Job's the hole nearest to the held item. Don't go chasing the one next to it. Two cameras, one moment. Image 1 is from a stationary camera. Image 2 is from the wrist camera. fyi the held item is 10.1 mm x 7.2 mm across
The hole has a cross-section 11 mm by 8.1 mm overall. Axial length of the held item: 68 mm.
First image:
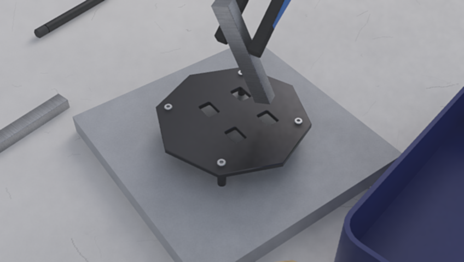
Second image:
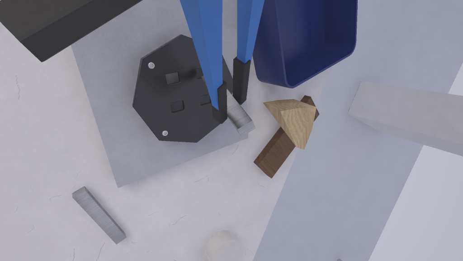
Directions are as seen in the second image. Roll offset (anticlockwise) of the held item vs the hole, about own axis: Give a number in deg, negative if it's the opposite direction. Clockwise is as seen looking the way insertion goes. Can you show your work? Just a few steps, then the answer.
Across its leading end, its midline runs from (203, 80) to (214, 73)
Matched to the hole, that would run from (202, 77) to (214, 76)
So it's rolled about 26° anticlockwise
Answer: +26
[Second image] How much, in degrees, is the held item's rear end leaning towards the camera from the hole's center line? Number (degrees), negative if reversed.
+4
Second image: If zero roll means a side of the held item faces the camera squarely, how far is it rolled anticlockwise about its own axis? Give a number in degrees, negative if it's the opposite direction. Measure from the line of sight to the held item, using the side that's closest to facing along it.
-7
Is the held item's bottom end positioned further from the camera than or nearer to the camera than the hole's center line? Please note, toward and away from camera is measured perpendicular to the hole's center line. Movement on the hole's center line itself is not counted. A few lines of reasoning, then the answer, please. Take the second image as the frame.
The second image: leading end at (208, 77), hole at (202, 72)
The first image: leading end at (264, 98), hole at (267, 117)
Let g be the gap along the axis, d the offset away from the second image's camera, and s the offset downward in the second image
s ≈ 1.9 mm
In the second image it looks 5.3 mm out along the axis: 0.48 g + 0.88 d - 0.01 s = 5.3
In the first image it looks 10.6 mm out along the axis: 0.72 g - 0.65 d - 0.23 s = 10.6
Solving: g = 13.9 mm, d = -1.6 mm
Answer: Nearer
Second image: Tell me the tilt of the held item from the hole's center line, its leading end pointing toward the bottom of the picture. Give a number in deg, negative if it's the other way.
-20
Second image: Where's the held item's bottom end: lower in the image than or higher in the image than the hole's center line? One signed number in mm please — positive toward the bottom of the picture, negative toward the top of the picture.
+1.9
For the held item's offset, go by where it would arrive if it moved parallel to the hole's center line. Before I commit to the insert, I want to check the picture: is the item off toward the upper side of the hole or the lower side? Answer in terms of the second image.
It's off toward the lower side in the picture.
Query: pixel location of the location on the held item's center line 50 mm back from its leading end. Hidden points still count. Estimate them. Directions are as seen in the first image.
(235, 30)
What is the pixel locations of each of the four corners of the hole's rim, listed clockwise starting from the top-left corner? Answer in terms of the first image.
(256, 115), (267, 109), (279, 120), (268, 126)
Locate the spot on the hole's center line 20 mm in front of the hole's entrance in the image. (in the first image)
(269, 91)
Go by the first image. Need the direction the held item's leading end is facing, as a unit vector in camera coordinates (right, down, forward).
[0.34, 0.65, 0.68]
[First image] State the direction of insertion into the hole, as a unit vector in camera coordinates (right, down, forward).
[0.00, 0.70, 0.71]
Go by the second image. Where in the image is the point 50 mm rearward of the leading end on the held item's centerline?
(234, 111)
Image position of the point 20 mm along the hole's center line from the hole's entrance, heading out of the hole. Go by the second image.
(214, 76)
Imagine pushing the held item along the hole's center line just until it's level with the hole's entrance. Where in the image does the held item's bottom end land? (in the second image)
(200, 74)
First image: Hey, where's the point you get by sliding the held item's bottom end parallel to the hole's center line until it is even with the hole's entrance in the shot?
(263, 116)
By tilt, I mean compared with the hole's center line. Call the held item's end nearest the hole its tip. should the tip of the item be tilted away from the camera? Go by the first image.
no
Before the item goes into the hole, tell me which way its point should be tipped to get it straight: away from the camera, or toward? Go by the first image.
Toward
